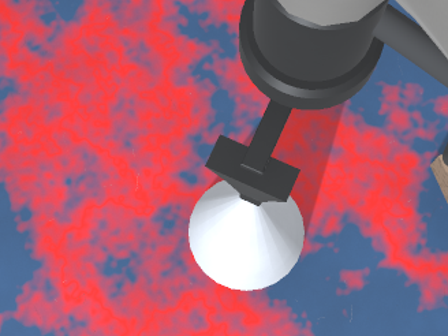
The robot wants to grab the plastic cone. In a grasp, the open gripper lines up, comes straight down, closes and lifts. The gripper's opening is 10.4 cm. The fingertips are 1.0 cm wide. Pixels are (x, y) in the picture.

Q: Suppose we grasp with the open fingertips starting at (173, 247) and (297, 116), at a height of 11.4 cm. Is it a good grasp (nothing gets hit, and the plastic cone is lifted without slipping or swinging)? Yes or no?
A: No
